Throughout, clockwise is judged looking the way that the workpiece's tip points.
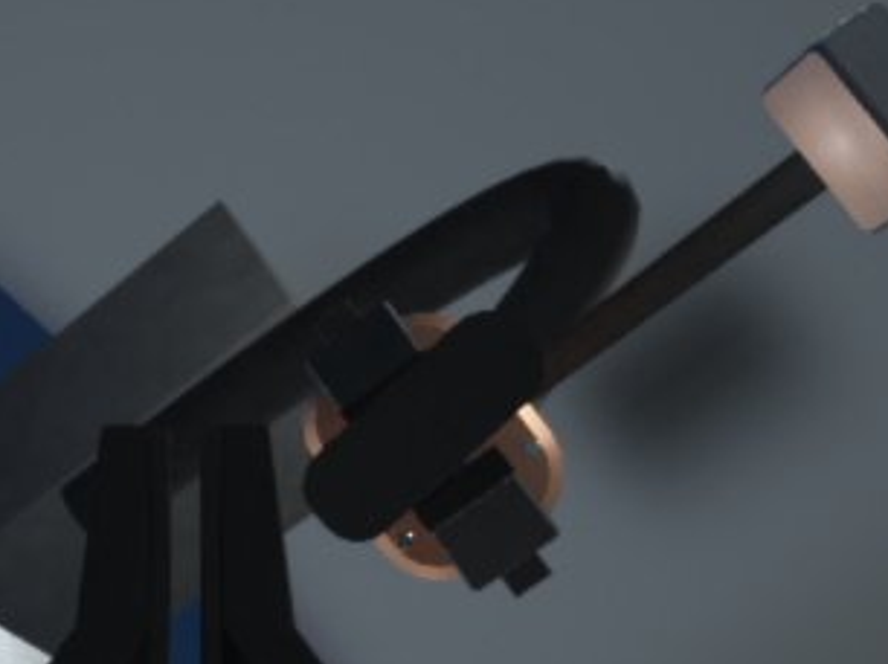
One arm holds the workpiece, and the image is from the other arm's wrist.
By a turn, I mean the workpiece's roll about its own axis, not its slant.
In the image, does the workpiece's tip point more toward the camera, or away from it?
toward
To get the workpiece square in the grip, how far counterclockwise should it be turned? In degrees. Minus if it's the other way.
6.4
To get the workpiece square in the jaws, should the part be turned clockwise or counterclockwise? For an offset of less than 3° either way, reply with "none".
counterclockwise
